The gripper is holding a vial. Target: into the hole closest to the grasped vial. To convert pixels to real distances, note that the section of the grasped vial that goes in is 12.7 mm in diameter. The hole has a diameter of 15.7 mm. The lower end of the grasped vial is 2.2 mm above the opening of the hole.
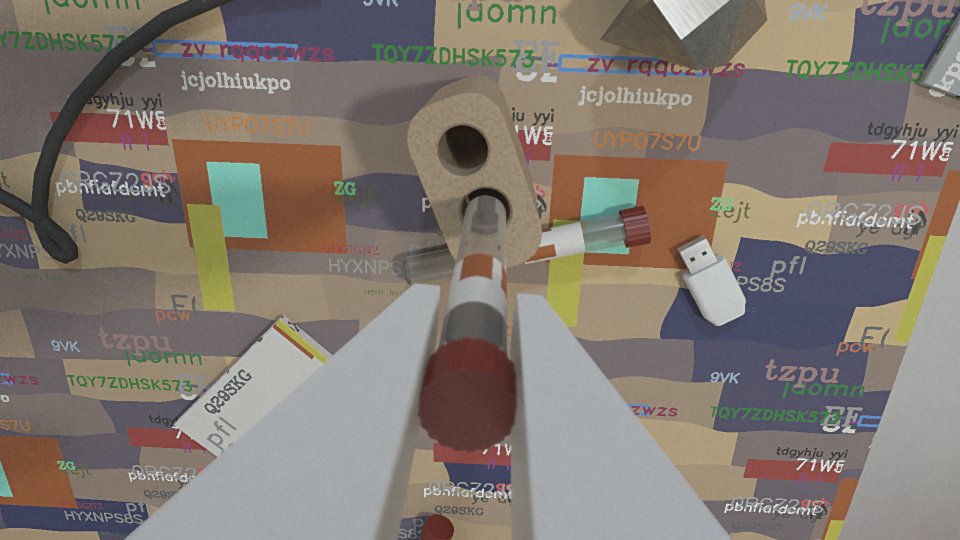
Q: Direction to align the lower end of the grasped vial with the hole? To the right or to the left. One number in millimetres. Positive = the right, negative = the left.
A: -0.1
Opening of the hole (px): [485, 212]
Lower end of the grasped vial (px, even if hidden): [485, 214]
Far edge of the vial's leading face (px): [484, 231]
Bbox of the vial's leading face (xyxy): [467, 196, 503, 231]
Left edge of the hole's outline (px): [461, 210]
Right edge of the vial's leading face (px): [503, 215]
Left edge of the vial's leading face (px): [467, 212]
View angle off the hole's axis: 17°
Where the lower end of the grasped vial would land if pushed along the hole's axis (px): [485, 212]
